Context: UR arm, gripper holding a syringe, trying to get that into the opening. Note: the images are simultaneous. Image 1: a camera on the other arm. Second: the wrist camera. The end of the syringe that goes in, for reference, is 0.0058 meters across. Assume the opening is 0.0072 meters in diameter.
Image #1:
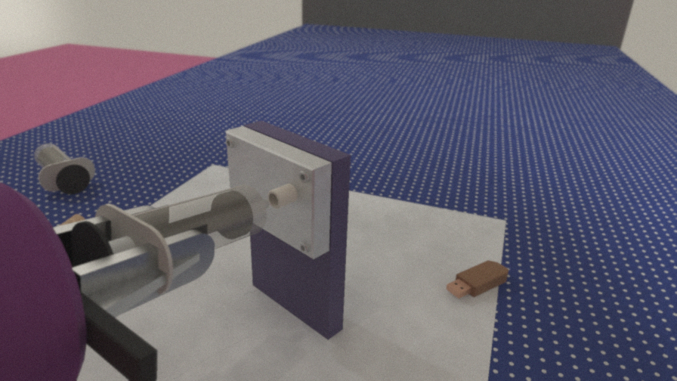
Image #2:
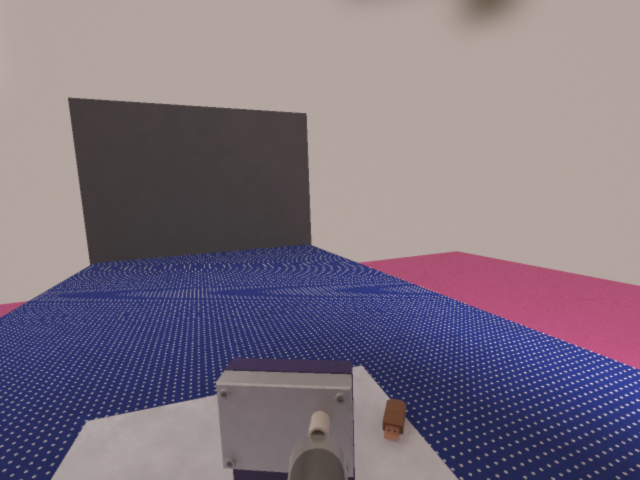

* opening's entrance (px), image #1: (273, 200)
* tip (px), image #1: (265, 203)
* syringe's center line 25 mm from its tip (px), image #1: (227, 216)
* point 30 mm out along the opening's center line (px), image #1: (223, 220)
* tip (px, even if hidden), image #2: (317, 444)
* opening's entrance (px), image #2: (318, 436)
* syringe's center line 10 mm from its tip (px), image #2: (317, 459)
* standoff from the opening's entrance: 5 mm
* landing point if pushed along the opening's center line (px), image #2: (318, 436)
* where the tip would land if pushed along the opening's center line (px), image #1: (273, 200)
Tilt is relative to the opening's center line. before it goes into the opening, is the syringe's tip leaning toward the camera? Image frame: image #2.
no
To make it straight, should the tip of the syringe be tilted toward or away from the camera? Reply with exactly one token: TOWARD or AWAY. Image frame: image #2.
TOWARD
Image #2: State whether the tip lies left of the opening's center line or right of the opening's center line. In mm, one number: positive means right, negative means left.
0
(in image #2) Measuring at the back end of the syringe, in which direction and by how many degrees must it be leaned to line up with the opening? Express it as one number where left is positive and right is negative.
+6°
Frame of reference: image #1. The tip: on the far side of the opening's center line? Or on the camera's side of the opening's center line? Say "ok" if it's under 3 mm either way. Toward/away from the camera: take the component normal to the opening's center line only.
ok
